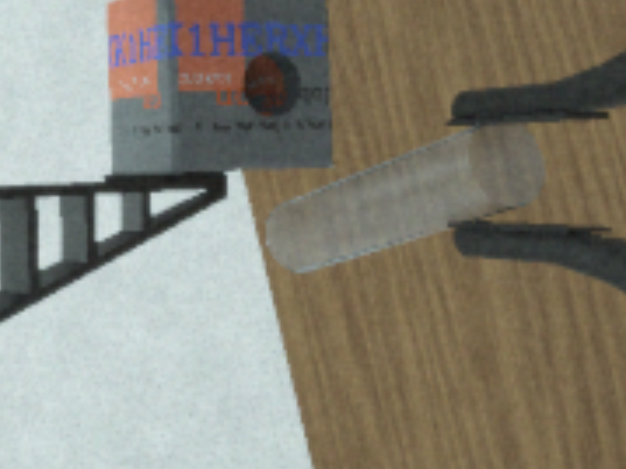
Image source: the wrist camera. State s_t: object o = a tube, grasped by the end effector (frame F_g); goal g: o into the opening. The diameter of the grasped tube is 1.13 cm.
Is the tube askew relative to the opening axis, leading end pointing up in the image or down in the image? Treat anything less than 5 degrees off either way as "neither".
Down
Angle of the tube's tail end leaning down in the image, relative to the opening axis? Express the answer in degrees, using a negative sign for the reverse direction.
-13.2
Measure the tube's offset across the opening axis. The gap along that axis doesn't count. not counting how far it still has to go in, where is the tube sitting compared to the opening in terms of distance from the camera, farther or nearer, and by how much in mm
nearer, 13.3 mm
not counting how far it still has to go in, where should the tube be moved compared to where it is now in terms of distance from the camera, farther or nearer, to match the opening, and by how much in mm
farther, 13.3 mm
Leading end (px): (293, 237)
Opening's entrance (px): (272, 84)
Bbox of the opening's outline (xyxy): [243, 51, 300, 117]
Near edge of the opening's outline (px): (242, 84)
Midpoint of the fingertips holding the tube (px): (466, 173)
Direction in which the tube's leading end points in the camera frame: [-0.32, 0.26, 0.91]
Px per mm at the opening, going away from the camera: 4.8
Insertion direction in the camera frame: [-0.34, 0.03, 0.94]
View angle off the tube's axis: 33.6 degrees
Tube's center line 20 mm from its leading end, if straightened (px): (372, 243)
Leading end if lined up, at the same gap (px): (359, 73)
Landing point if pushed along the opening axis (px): (211, 231)
